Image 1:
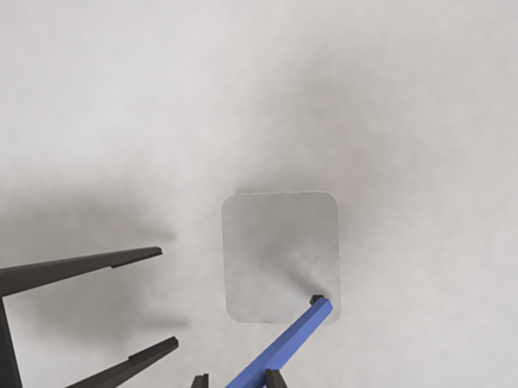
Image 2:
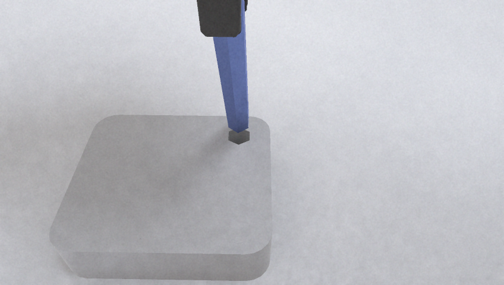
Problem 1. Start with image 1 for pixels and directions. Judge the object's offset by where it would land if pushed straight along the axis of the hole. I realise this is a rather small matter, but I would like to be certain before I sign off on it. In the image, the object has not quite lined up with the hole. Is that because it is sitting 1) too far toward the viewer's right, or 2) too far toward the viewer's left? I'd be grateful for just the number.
1
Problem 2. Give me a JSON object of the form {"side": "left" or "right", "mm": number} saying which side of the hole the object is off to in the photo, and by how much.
{"side": "right", "mm": 3.1}
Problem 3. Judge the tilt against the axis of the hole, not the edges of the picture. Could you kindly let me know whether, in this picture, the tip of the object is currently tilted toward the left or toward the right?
The tip is tilted toward the right.
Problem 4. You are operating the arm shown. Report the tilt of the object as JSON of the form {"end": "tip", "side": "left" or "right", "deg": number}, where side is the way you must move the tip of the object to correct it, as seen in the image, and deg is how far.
{"end": "tip", "side": "left", "deg": 23.9}
